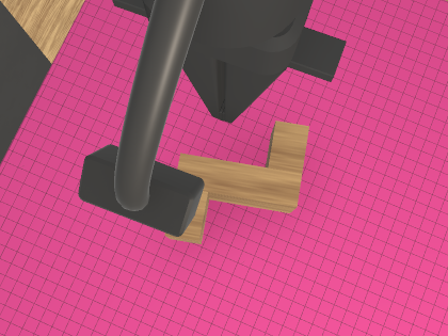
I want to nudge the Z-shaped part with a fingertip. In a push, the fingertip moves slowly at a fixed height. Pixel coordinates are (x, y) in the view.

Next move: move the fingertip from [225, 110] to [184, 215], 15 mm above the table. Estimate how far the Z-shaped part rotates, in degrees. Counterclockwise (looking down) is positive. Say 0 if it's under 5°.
42
